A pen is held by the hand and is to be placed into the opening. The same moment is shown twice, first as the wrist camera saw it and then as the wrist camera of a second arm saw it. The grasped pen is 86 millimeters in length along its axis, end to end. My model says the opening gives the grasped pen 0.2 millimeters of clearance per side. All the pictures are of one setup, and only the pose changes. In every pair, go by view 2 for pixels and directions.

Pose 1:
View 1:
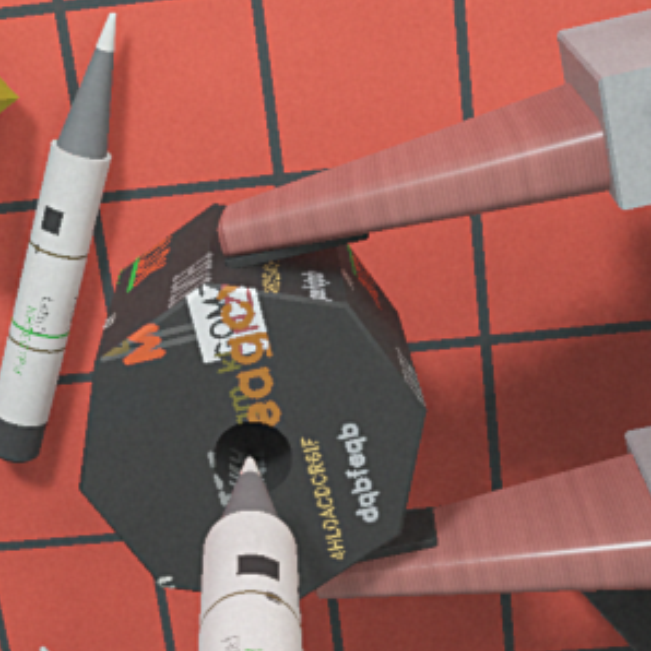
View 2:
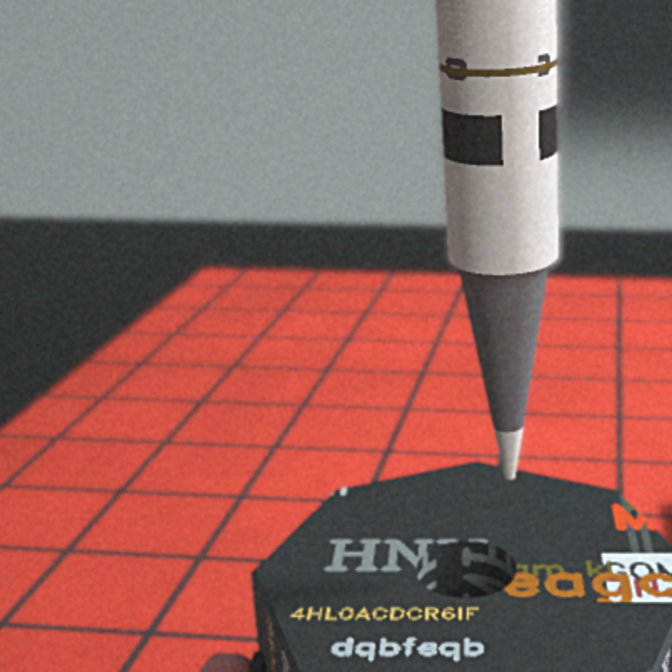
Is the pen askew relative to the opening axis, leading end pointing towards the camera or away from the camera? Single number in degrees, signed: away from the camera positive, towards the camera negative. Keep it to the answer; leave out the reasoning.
0
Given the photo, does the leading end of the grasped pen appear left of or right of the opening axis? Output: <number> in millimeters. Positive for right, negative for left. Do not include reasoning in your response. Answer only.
4.6
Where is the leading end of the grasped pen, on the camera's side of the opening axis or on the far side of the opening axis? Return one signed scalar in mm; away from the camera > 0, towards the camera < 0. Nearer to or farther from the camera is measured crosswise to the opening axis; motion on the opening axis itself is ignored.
-0.7
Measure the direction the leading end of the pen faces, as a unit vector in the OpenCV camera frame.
[0.04, 0.91, 0.42]

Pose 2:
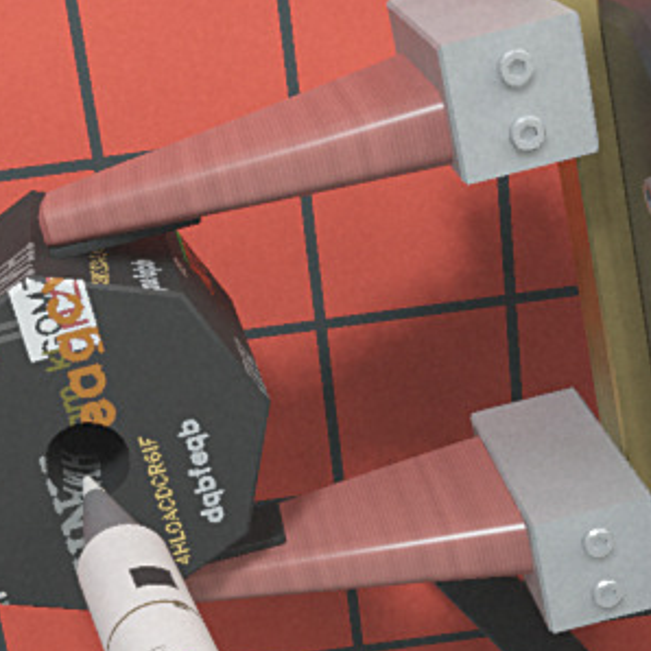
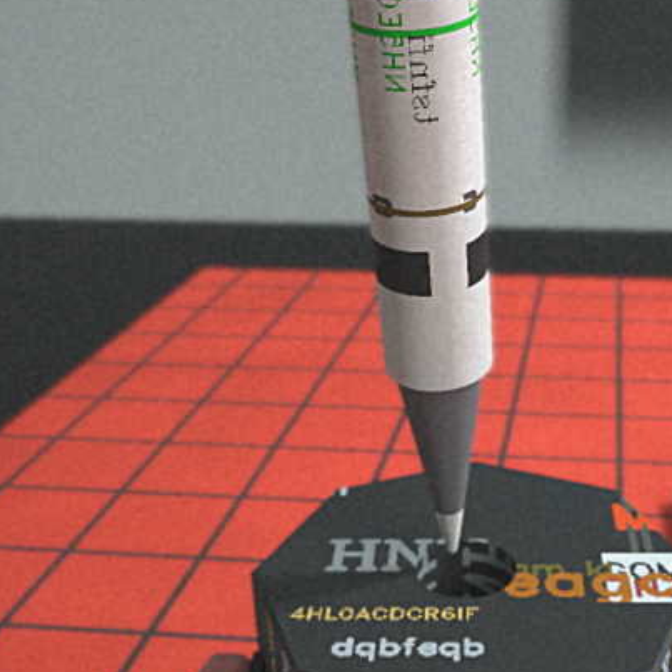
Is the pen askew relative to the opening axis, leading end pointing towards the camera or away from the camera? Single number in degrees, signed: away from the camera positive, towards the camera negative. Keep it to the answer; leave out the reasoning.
8
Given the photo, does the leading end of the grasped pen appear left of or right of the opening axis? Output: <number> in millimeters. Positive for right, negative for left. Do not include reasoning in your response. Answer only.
-1.6
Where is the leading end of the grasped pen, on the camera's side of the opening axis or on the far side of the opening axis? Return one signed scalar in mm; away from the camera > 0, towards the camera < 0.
0.6
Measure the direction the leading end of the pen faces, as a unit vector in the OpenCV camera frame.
[0.04, 0.84, 0.55]
